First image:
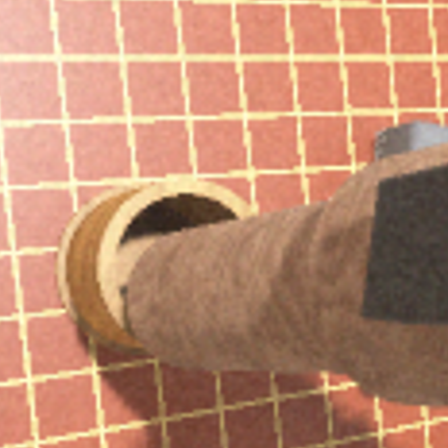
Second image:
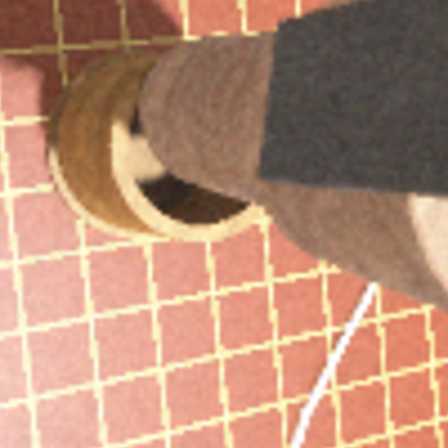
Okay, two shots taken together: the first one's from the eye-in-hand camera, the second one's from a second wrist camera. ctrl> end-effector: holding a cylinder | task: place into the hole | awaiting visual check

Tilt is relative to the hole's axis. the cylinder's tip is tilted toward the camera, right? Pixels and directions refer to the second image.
no
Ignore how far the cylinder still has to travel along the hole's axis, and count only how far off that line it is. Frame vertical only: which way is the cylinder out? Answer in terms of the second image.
Toward the top
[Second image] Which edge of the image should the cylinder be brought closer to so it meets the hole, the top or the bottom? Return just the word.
bottom
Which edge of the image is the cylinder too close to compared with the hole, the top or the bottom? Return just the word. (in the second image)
top
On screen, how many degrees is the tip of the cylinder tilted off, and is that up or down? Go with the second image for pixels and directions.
3°, up
